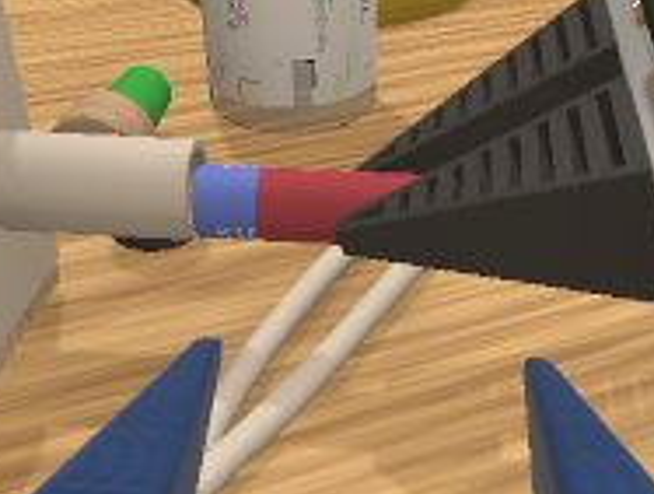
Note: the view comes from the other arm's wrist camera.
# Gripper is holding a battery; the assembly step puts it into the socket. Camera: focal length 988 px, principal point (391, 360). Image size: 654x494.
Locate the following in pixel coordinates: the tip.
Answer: (199, 200)
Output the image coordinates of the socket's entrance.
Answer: (198, 190)
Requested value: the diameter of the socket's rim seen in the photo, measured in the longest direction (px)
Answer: 78 px
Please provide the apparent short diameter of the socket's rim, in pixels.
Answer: 20 px
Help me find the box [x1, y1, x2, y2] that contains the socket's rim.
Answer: [188, 151, 208, 228]
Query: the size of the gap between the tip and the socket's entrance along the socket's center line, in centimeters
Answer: 0.1 cm
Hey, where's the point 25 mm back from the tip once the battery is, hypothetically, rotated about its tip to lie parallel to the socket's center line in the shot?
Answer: (324, 207)
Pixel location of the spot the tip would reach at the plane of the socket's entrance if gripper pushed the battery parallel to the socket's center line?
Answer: (193, 200)
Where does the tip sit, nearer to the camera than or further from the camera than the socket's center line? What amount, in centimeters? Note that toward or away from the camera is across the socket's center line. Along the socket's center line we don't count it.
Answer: Unclear from this view: somewhere between 1.4 cm nearer and 0.2 cm nearer. I'd look again from closer, or from another side.
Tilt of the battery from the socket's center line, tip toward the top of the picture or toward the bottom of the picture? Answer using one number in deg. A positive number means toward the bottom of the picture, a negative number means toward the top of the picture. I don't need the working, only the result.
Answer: 0
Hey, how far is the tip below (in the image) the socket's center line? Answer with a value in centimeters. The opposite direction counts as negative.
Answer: 0.2
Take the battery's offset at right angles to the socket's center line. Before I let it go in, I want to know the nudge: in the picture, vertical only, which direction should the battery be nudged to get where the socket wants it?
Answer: Up
